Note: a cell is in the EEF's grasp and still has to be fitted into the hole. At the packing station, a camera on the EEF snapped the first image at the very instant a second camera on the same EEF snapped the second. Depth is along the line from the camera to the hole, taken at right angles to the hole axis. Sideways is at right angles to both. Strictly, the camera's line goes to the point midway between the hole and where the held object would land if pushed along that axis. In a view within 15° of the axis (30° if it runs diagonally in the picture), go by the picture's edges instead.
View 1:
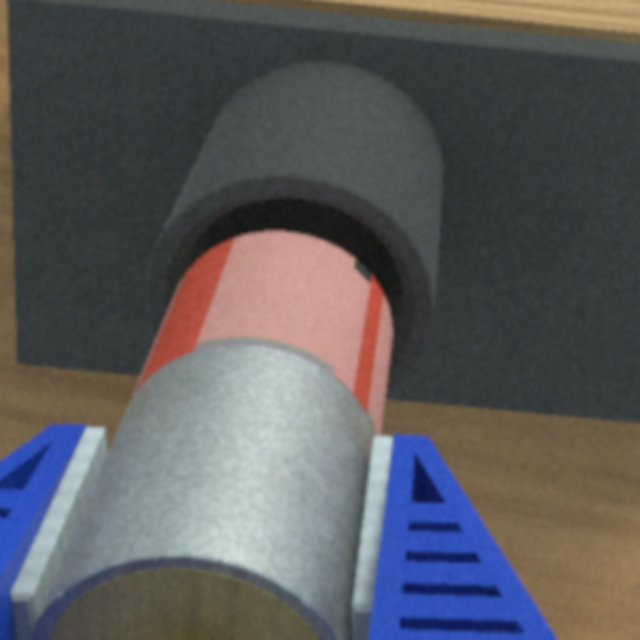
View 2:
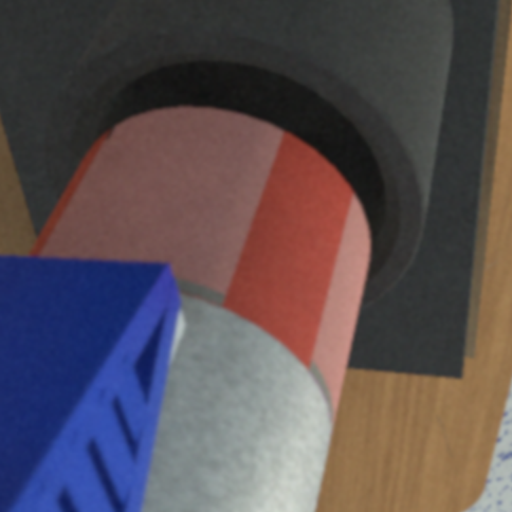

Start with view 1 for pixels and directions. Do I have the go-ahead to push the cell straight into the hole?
Yes. It's lined up and straight, so guide it straight in.
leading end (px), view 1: [282, 326]
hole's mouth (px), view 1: [289, 303]
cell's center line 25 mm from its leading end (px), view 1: [251, 441]
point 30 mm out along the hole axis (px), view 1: [255, 435]
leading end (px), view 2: [226, 229]
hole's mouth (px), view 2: [238, 198]
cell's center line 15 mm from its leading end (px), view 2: [191, 320]
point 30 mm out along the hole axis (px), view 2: [168, 386]
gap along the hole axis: 6.0 mm
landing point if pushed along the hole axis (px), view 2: [238, 196]
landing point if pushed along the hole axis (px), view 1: [288, 303]
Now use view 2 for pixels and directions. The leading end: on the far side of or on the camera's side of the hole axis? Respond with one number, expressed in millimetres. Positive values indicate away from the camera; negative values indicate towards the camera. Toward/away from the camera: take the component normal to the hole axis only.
-0.2
